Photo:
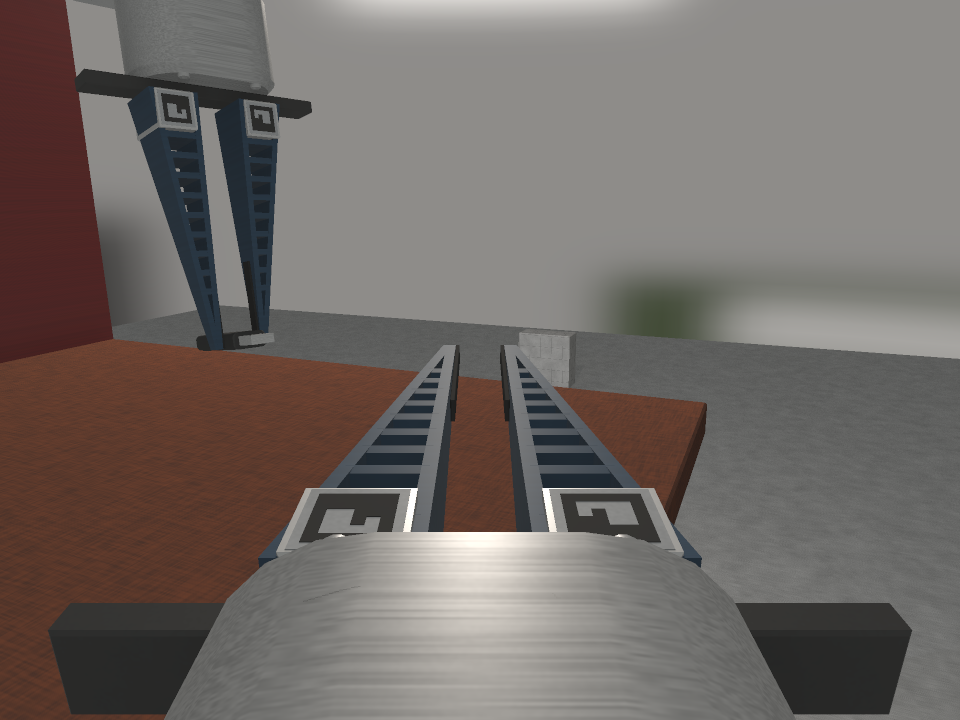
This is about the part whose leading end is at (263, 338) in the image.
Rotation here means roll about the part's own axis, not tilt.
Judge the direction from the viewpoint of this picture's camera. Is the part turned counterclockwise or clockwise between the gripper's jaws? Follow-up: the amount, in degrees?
0.0°
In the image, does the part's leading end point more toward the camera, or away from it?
Toward
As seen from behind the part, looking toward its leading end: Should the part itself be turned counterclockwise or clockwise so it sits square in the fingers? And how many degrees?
0.0°
